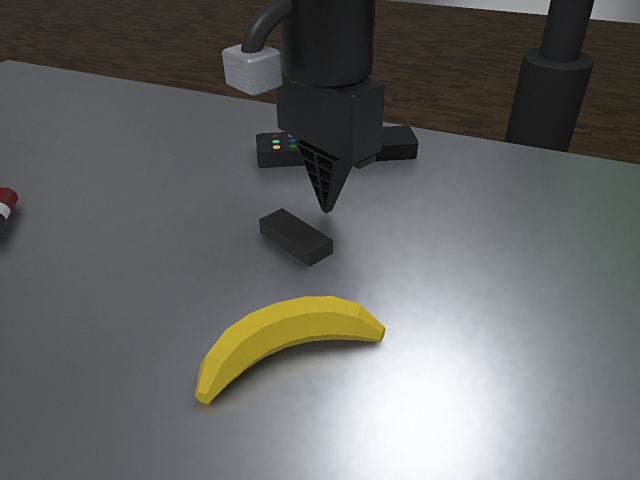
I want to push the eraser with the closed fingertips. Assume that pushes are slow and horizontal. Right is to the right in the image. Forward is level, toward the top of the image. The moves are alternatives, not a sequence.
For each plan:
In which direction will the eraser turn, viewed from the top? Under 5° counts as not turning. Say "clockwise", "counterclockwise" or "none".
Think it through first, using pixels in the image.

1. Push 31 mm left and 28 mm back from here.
Center of mass: (295, 236)
Path: (327, 210) to (289, 230)
Looking along the push, its line passes 11 mm right of the center of mass.
Pushing on the right turns it counterclockwise.
Answer: counterclockwise

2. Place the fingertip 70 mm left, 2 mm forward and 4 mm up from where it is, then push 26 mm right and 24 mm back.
Center of mass: (295, 236)
Path: (243, 205) to (272, 222)
Looking along the push, its line passes 1 mm right of the center of mass.
That leaves almost no lever to turn it.
Answer: none

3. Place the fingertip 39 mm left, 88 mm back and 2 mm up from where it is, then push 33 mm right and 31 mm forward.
Center of mass: (295, 236)
Path: (273, 277) to (320, 250)
Looking along the push, its line passes 27 mm right of the center of mass.
Pushing on the right turns it counterclockwise.
Answer: counterclockwise
